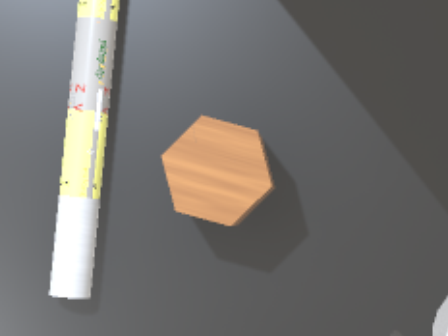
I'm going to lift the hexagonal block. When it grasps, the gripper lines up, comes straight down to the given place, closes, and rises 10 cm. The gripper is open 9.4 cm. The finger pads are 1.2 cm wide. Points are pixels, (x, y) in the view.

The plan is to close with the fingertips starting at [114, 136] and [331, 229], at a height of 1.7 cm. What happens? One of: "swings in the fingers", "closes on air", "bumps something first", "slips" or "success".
success
